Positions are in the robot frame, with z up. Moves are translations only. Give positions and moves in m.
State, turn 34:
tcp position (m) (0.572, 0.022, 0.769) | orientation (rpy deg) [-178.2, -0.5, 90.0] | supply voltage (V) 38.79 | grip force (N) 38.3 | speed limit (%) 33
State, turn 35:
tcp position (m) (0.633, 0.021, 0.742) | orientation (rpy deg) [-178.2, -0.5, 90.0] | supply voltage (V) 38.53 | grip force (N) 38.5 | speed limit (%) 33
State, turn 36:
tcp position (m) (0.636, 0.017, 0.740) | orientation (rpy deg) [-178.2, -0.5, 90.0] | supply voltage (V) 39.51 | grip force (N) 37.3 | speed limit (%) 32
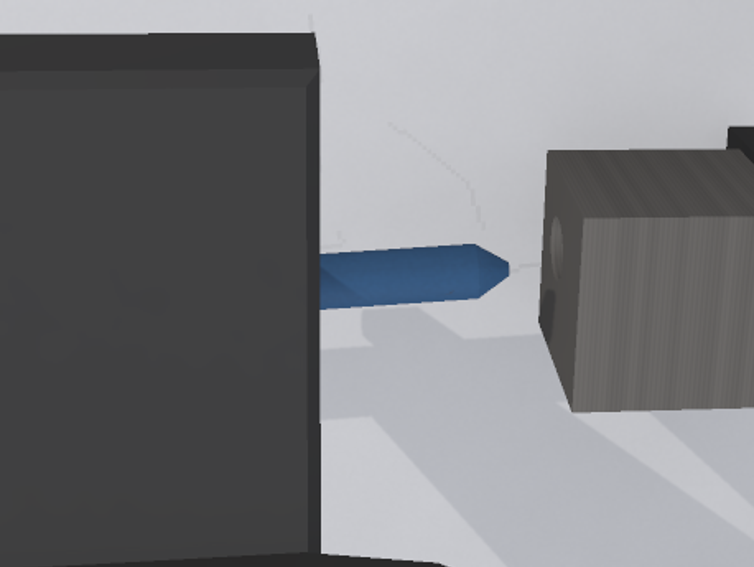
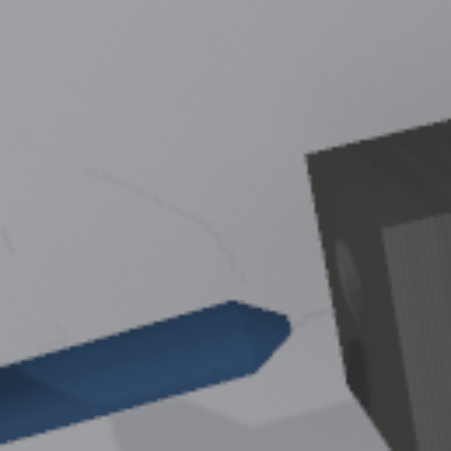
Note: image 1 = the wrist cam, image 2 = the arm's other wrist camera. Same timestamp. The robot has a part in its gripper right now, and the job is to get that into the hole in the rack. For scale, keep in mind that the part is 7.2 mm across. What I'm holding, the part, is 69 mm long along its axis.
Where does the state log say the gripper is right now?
(0.636, 0.017, 0.740)
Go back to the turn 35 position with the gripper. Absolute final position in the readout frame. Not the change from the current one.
(0.633, 0.021, 0.742)
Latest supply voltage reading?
39.51 V
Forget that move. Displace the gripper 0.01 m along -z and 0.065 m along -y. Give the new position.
(0.636, -0.048, 0.730)
